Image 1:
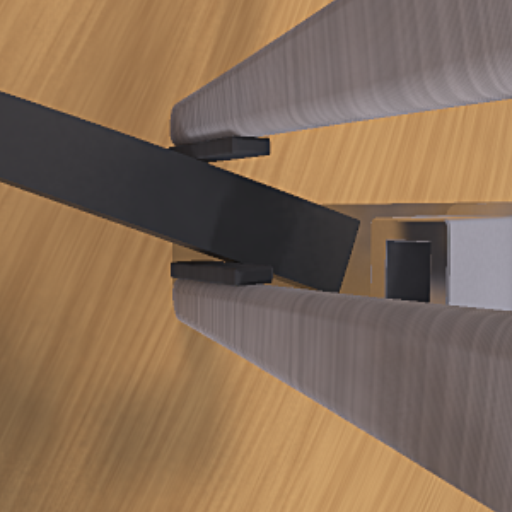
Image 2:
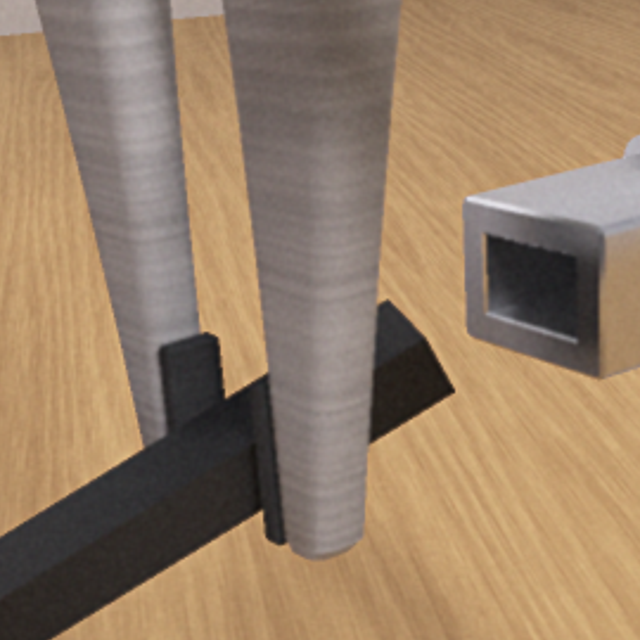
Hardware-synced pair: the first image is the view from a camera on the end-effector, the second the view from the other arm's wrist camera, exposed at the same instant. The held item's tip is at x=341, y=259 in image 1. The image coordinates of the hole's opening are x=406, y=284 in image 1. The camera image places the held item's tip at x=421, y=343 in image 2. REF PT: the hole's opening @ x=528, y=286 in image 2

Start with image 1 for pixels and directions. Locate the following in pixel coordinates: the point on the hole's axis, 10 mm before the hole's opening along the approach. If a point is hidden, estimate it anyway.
x=366, y=290
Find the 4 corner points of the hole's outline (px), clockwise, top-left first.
x=386, y=240, x=429, y=242, x=427, y=329, x=384, y=323
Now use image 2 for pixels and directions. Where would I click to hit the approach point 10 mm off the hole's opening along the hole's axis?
x=453, y=307
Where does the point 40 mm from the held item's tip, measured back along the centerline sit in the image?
x=88, y=548
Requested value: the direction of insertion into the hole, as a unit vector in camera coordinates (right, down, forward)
[0.86, -0.22, 0.46]
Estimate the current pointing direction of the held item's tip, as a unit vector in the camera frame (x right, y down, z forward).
[0.85, -0.53, -0.03]
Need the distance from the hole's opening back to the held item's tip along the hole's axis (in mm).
10.6 mm
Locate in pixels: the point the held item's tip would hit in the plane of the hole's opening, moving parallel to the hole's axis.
x=500, y=320
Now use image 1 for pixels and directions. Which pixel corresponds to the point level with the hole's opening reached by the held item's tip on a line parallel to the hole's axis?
x=384, y=255
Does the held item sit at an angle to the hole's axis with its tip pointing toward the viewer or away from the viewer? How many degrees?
toward, 24°
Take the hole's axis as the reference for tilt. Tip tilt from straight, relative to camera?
24° toward the camera.
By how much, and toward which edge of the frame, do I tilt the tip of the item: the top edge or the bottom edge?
24° toward the top edge
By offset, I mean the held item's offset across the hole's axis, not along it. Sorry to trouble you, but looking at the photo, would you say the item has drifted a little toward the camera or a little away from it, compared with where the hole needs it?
away
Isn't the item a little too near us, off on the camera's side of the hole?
No
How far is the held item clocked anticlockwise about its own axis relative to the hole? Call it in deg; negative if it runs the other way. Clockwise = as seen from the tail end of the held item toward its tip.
1
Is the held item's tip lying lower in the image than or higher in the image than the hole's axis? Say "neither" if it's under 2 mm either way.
higher
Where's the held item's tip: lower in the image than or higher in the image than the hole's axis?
higher
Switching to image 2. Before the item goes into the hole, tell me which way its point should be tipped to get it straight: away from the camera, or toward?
Away
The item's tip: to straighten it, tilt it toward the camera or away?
Away, by 30°.
